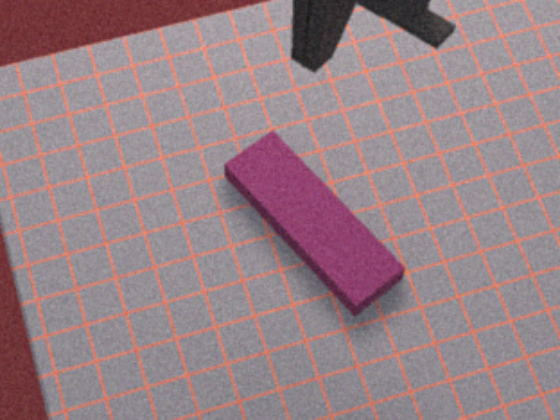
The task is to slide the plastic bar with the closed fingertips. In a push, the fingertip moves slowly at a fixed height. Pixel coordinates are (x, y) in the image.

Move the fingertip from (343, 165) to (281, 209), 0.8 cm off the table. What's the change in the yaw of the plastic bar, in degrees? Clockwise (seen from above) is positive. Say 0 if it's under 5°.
-31
